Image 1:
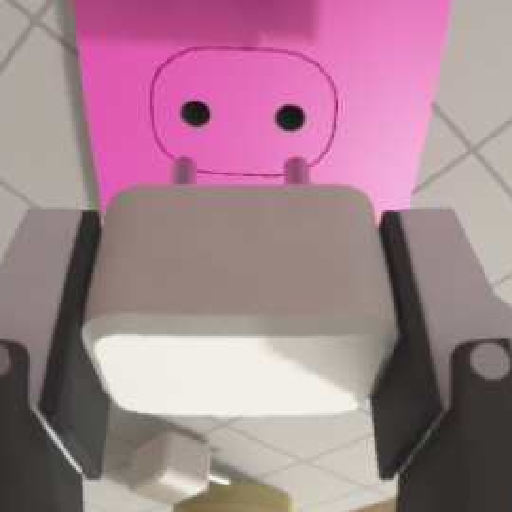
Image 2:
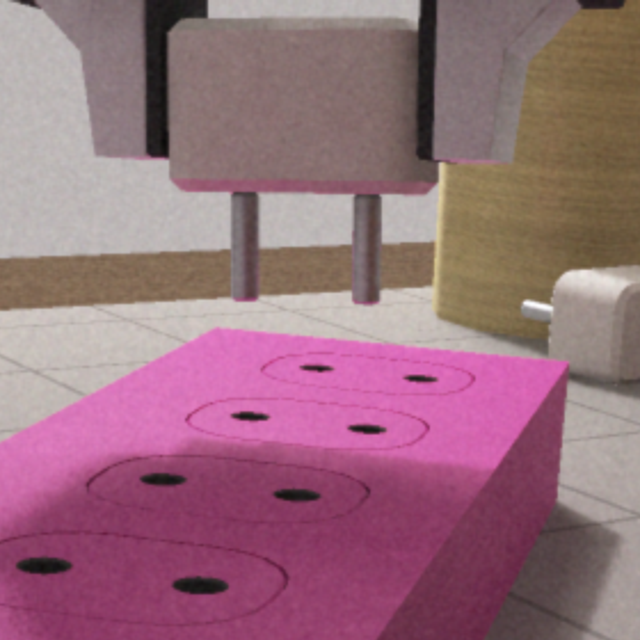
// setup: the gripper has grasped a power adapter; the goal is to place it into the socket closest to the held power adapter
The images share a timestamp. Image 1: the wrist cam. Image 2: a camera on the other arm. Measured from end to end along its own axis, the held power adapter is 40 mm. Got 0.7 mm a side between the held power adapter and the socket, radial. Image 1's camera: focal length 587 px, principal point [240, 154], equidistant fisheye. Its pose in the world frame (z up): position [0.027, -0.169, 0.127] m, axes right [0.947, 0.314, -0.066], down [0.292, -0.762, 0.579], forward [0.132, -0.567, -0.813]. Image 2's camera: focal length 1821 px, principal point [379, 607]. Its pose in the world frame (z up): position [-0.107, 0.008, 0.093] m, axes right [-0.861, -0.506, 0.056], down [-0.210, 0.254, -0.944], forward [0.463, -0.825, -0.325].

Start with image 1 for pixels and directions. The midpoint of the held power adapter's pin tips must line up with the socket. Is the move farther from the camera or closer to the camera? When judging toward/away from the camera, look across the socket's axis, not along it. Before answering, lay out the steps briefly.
Image 1: leading end at [240, 164], socket at [242, 115]
Image 2: leading end at [305, 302], socket at [308, 422]
Let g be the gap along the axis, d the offset away from image 1's camera, and s the offset to the right in image 1
s ≈ 0.6 mm
In image 1 it looks 8.2 mm out along the axis: 0.53 g + 0.85 d = 8.2
In image 2 it looks 18.2 mm out along the axis: 0.97 g + 0.22 d + 0.07 s = 18.2
Solving: g = 19.3 mm, d = -2.4 mm
Answer: Farther
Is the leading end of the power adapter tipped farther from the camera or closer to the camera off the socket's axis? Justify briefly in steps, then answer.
If it were straight, the power adapter would be seen about 37° from end-on
It's seen about 42° from end-on
Its rear end leans 42 - 37 = 5° farther from the camera, so its leading end points closer to the camera
Answer: Closer
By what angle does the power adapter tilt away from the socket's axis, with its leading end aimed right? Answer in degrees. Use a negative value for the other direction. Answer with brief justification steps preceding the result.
Leading end at [240, 164]
30 mm back along its center line: [240, 313]
If it were straight, that would be at [225, 299]
The difference has a component of 16.6 px right
At about 7.49 px/mm, that's 16.6 / 7.49 = 2.2 mm
Its rear end leans asin(2.2 / 30) = 4° that way, so its leading end points left
Answer: -4
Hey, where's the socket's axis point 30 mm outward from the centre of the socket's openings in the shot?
[230, 215]
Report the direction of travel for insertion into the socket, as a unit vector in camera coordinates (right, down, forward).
[0.07, -0.58, 0.81]
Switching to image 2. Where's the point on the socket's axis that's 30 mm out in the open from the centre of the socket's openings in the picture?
[316, 229]
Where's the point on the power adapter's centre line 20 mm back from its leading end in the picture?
[305, 167]
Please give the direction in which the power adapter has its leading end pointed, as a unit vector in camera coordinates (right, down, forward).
[-0.01, 0.98, 0.22]
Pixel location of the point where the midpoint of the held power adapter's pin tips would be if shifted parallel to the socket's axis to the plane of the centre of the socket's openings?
[300, 425]
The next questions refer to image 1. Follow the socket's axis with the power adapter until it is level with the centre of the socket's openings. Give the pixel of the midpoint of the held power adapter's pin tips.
[246, 106]
